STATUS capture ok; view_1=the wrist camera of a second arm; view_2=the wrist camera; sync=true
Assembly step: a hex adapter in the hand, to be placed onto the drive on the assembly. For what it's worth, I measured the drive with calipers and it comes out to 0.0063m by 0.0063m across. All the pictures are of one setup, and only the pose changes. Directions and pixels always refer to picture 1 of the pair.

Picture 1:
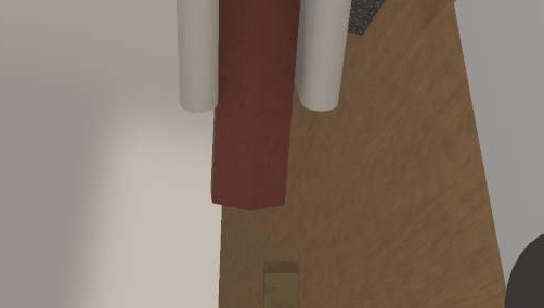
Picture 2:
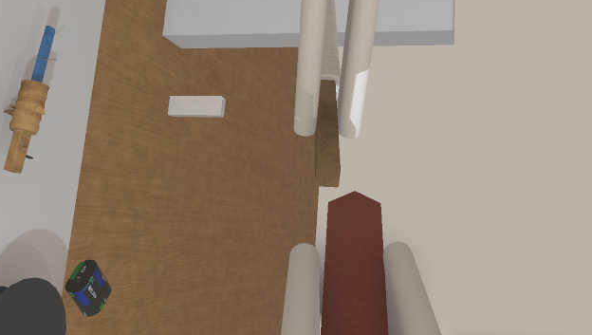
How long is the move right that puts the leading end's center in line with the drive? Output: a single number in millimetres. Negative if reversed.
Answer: 6.3
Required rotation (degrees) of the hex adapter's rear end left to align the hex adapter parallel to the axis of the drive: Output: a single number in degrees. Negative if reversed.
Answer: 3
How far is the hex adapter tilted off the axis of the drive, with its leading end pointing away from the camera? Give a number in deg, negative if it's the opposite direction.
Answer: 1
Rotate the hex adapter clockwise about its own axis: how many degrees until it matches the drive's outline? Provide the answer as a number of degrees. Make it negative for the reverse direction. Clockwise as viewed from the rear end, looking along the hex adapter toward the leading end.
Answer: 5
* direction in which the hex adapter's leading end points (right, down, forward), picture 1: [-0.06, 0.96, 0.29]

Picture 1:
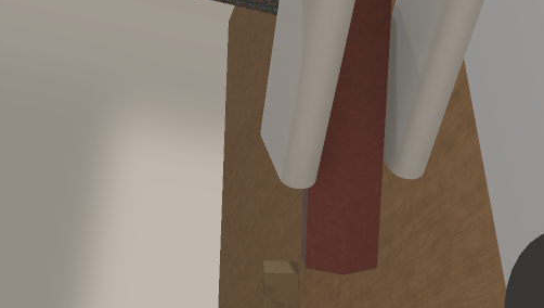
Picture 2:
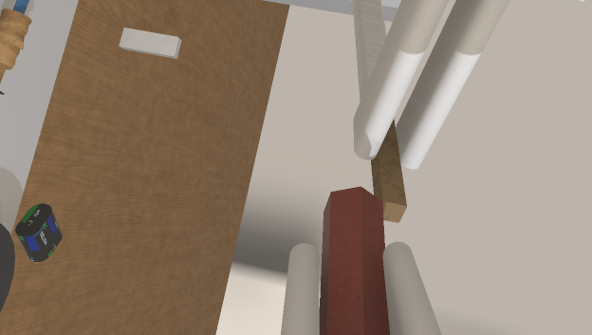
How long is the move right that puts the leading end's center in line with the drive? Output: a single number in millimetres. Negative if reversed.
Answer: -10.4
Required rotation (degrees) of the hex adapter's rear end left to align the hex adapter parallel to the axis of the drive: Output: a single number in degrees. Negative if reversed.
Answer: 0
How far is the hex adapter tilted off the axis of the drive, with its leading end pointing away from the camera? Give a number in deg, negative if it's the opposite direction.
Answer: -4
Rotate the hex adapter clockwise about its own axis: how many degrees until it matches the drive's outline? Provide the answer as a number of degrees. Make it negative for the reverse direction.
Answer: 2
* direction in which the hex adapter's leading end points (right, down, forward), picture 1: [-0.01, 0.98, 0.21]

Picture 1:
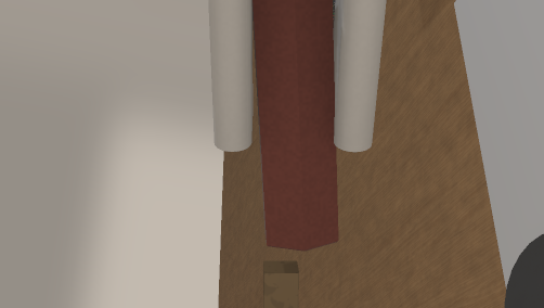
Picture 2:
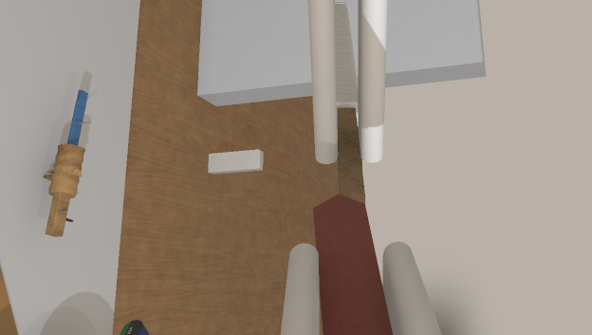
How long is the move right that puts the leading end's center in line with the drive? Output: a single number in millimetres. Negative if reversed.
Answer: -3.5
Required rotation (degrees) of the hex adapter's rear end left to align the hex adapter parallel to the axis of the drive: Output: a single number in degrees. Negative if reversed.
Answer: -4
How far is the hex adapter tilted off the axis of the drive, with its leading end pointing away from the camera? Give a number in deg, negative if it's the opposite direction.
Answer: 1
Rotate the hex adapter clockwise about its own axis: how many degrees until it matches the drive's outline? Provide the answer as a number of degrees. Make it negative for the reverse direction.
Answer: 1
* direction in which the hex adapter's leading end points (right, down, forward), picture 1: [0.06, 0.96, 0.28]

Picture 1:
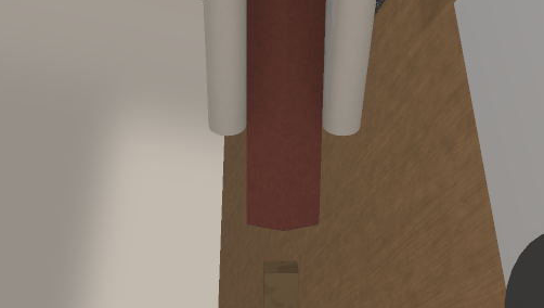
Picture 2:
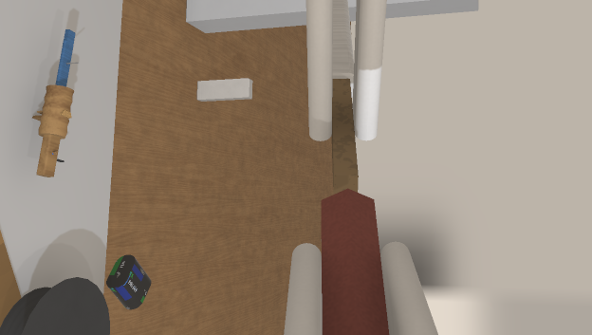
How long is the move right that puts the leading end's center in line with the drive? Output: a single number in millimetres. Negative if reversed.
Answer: 0.0
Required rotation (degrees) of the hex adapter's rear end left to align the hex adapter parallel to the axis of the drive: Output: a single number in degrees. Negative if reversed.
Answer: 0
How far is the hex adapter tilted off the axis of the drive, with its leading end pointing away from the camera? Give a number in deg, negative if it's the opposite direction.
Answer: 0
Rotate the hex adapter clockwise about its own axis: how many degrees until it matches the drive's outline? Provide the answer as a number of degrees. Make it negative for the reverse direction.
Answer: 0
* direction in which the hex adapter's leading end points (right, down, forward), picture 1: [0.00, 0.96, 0.27]

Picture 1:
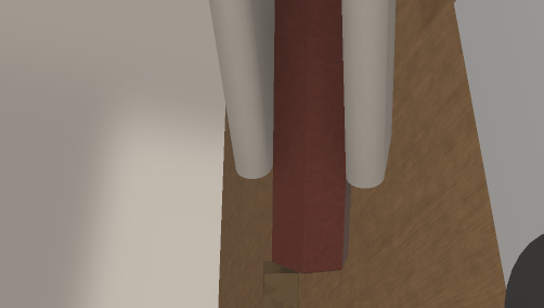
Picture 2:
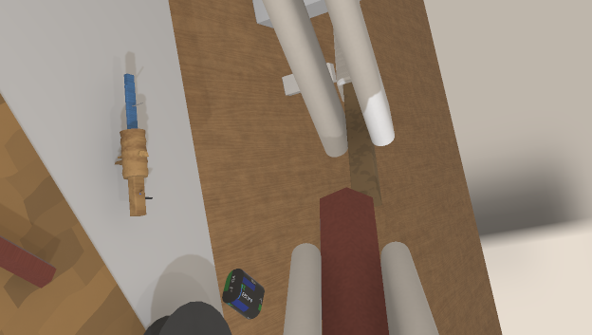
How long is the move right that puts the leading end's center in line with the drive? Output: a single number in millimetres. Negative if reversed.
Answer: -5.4
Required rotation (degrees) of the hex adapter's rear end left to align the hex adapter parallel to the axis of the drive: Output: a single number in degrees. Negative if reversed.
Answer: 0
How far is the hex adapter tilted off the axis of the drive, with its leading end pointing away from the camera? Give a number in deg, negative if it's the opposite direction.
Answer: 0
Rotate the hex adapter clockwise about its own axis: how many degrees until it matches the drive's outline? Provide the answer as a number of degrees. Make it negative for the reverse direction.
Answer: -16
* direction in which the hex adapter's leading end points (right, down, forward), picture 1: [0.00, 0.96, 0.27]
